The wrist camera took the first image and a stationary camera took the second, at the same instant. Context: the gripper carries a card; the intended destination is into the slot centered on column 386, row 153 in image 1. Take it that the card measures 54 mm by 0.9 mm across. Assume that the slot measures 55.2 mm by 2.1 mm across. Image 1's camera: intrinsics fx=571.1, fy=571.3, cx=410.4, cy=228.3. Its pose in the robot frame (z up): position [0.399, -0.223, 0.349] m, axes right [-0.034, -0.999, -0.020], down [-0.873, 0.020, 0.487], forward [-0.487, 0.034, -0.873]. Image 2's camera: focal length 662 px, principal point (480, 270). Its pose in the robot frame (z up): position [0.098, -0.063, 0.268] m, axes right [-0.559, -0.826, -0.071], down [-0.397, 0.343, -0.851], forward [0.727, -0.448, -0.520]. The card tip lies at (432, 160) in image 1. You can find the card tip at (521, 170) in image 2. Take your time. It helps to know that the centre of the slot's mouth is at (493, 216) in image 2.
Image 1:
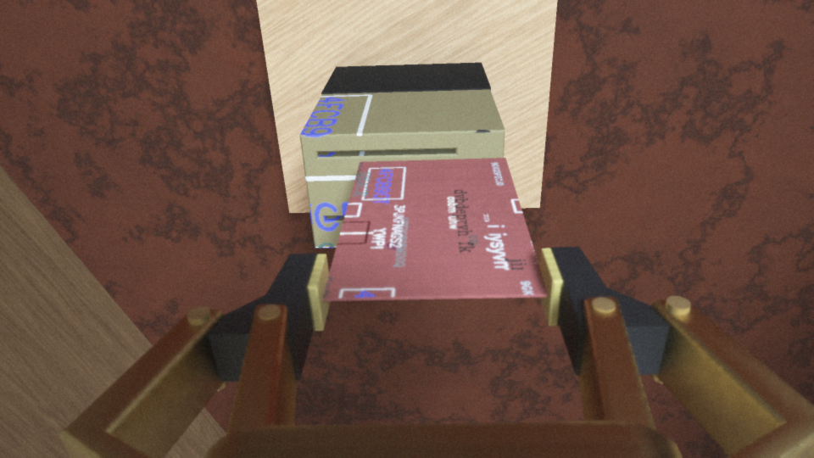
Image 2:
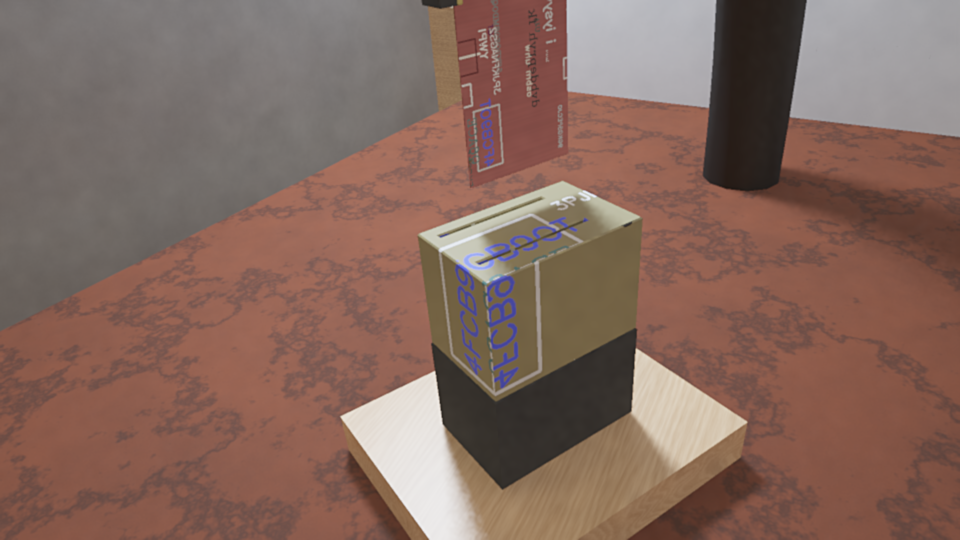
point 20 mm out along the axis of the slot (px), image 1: (383, 173)
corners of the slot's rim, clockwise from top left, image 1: (317, 152), (455, 149), (455, 154), (318, 157)
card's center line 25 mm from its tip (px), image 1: (432, 189)
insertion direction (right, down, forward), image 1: [0.02, -0.49, 0.87]
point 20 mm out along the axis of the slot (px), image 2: (490, 173)
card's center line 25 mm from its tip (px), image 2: (518, 115)
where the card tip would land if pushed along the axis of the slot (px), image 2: (522, 201)
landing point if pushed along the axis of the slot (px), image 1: (431, 145)
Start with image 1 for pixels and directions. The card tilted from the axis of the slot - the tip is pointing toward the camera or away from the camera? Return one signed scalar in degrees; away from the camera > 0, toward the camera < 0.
0
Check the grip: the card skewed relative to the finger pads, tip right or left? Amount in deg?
0°
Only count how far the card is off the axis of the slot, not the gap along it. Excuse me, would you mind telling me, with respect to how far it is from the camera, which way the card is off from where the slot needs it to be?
Too near the camera
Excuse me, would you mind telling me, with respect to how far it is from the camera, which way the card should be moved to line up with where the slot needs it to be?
Farther from the camera
